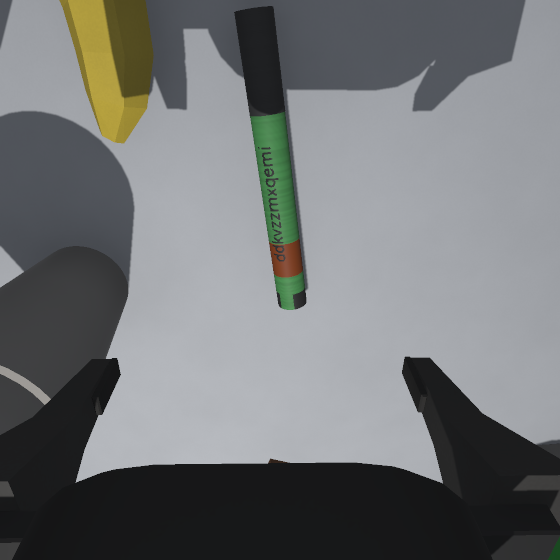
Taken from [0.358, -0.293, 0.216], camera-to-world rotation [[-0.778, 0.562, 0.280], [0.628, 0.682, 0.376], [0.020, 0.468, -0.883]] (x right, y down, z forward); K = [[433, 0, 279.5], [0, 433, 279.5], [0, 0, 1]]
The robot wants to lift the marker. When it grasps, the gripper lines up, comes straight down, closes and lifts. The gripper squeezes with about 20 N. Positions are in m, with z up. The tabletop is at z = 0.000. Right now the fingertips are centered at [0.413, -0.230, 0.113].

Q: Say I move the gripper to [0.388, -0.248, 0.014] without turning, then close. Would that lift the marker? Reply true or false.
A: false

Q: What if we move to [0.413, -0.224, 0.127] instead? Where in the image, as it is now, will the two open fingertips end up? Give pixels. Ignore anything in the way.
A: [119, 410] and [426, 408]

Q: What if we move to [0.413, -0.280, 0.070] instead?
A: [44, 195] and [293, 196]

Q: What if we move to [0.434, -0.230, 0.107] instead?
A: [81, 387] and [343, 385]

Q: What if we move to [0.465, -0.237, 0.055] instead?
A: [67, 330] and [259, 330]

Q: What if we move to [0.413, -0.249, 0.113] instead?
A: [65, 323] and [366, 322]

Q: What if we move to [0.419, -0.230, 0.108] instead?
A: [112, 364] and [383, 363]

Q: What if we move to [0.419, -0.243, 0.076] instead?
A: [110, 286] and [342, 286]

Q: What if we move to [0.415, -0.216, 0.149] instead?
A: [110, 501] and [465, 496]
